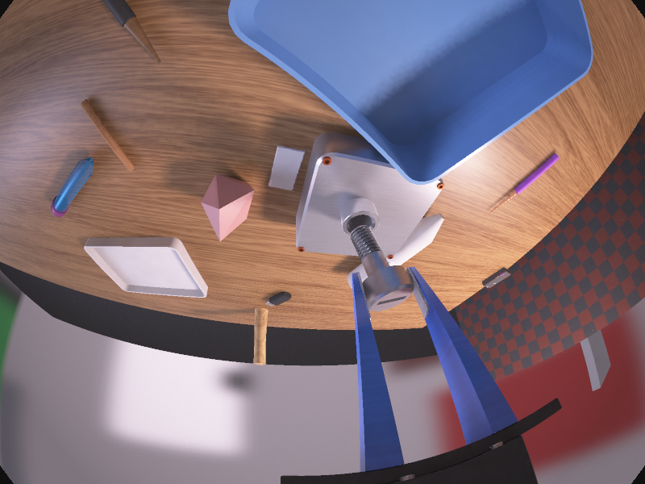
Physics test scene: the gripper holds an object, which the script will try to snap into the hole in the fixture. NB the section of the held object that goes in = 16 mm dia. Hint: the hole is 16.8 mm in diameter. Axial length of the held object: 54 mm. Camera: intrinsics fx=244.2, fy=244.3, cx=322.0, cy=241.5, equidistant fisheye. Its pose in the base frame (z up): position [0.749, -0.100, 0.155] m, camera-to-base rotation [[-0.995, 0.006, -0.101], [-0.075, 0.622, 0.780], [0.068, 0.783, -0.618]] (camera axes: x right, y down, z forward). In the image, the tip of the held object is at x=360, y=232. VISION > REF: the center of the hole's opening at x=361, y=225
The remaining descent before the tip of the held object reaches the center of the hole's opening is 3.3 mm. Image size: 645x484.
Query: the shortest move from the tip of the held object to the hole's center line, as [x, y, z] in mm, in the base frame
[-0.5, -4.0, 0.0]
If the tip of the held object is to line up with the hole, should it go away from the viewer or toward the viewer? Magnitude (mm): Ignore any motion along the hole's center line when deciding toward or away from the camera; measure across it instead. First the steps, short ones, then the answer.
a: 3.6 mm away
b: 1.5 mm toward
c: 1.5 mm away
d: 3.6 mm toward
Tip at x=360, y=232, hole at x=361, y=225
Gap along the axis ≈ 3.3 mm
Pushed straight in, it lands at x=359, y=228
Its miss has a component of 3.3 px away from the viewer
Scale that way ≈ 0.92 px/mm
Offset = 3.3 / 0.92 = 3.6 mm
Answer: d
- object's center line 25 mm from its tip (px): x=373, y=260
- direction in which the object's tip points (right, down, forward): [-0.27, -0.75, 0.60]
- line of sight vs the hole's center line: 49 deg
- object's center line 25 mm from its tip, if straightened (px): x=366, y=262
